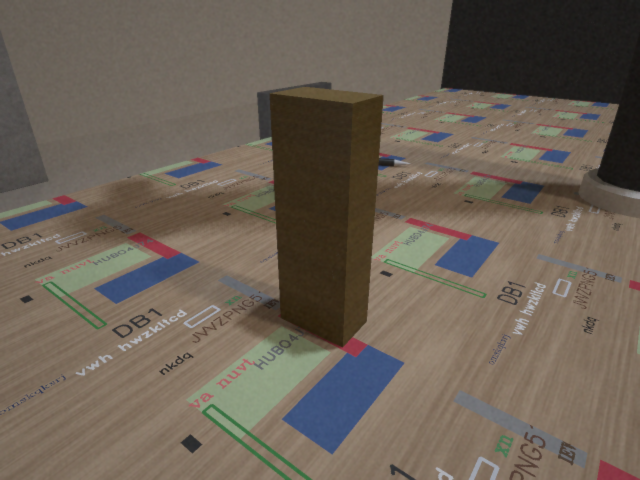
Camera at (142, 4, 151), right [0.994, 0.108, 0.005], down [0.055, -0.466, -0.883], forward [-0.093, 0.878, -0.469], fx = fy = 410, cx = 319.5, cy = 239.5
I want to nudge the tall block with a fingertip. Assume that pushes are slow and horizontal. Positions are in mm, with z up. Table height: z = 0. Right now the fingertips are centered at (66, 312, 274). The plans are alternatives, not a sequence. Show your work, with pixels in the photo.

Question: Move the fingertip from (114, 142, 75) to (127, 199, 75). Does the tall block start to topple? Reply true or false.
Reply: Center of mass: (324, 222)
Path: (284, 243) to (329, 191)
The push is 75 mm up, and the edge of the base is 15 mm past the center of mass.
Tipping takes table friction over about 0.2, and most tables have more.
Answer: true

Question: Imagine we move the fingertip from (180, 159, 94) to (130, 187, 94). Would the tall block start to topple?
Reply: Center of mass: (324, 222)
Path: (459, 188) to (335, 162)
The push is 94 mm up, and the edge of the base is 21 mm past the center of mass.
Tipping takes table friction over about 0.2, and most tables have more.
Answer: Yes
